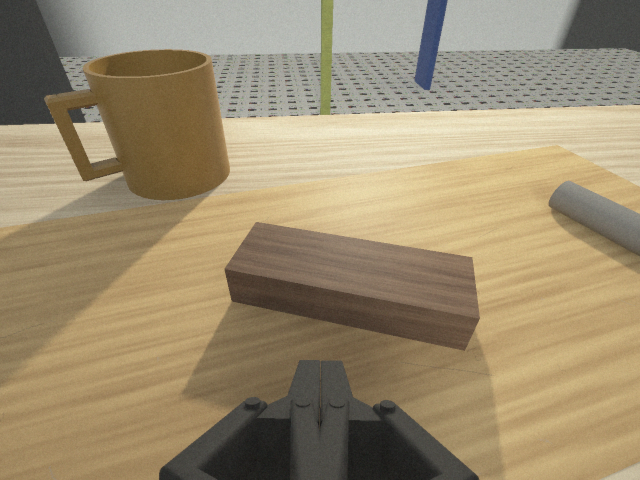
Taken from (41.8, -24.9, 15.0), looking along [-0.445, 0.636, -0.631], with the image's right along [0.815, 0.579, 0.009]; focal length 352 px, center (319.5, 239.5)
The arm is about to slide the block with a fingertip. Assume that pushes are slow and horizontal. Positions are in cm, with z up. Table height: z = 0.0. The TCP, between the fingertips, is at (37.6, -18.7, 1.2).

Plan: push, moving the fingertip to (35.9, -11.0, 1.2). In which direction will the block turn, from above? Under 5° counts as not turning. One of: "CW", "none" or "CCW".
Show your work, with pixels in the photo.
The push goes from (320, 382) to (373, 264).
In the photo, it goes mostly up.
The center of mass is at (349, 279).
The push's line passes right of the center of mass.
Pushing up, right of the center of mass, turns it counterclockwise.
Answer: CCW
